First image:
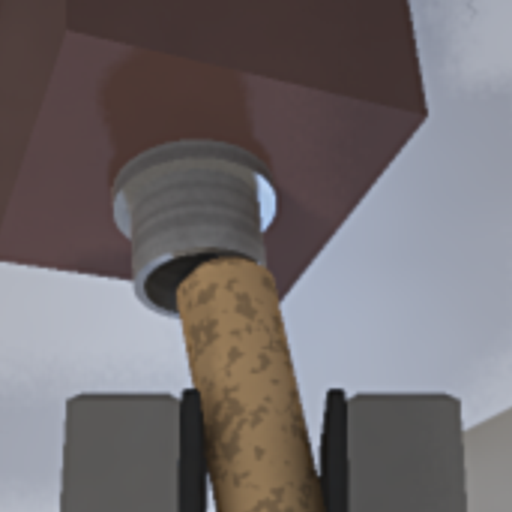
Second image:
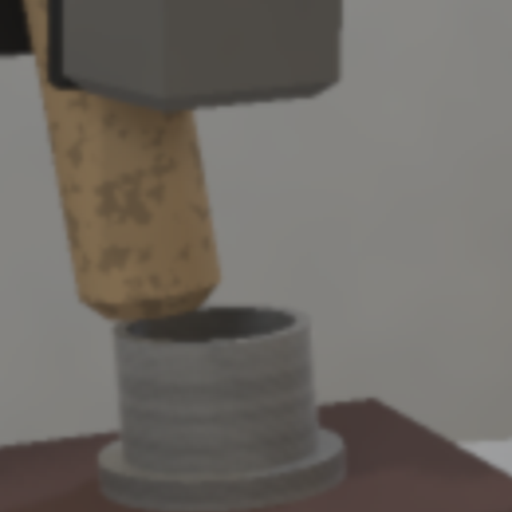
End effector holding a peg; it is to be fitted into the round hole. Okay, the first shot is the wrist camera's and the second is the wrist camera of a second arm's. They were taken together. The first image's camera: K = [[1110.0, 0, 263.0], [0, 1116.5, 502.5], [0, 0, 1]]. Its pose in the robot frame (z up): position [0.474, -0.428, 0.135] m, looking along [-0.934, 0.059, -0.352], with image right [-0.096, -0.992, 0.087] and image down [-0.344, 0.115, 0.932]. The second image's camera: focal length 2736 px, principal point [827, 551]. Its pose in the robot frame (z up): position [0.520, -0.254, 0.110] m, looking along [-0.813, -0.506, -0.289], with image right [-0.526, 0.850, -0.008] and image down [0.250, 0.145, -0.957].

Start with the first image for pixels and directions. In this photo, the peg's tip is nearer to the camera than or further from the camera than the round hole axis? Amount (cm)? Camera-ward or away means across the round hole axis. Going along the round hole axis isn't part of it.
Nearer, 0.37 cm

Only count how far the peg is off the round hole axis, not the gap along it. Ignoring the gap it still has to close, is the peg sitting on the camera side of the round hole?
Yes

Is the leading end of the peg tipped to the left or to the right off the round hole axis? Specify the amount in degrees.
Left, 6°

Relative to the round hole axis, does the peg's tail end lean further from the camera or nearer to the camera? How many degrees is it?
Nearer, 2°

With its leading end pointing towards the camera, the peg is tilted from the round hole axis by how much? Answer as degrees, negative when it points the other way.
-2
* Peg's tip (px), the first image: [222, 277]
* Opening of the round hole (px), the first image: [200, 285]
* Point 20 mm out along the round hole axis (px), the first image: [212, 436]
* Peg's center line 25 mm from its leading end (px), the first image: [261, 468]
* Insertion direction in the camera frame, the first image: [-0.09, -0.93, 0.35]
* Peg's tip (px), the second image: [154, 311]
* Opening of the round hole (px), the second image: [212, 324]
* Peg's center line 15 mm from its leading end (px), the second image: [122, 129]
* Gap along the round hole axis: 0.14 cm
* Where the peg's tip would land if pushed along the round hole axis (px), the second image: [155, 328]
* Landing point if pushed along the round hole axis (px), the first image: [222, 267]
